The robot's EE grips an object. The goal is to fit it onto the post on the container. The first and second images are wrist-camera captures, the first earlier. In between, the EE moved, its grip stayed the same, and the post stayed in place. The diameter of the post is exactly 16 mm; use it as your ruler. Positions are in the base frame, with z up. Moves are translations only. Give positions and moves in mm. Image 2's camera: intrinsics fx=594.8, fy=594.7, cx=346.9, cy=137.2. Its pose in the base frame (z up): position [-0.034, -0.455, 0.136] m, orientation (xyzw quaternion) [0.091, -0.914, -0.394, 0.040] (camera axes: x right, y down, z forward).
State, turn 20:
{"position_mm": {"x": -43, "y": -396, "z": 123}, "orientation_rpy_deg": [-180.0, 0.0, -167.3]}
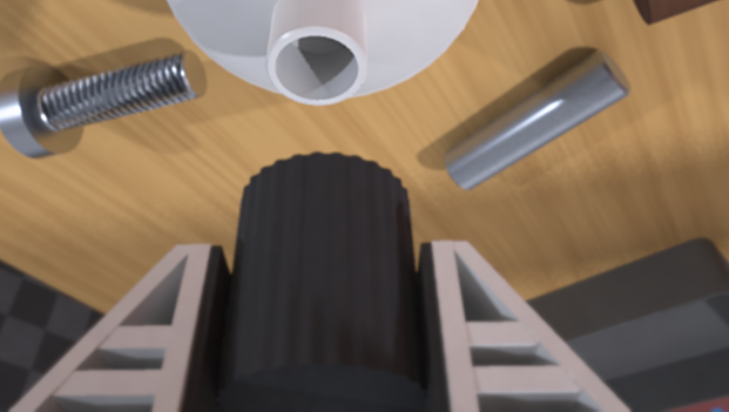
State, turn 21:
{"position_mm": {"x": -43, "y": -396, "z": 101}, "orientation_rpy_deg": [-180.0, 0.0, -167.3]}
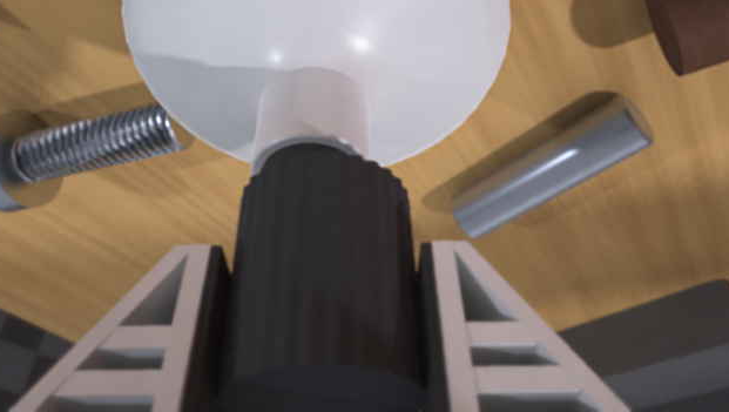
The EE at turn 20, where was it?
{"x": -43, "y": -396, "z": 123}
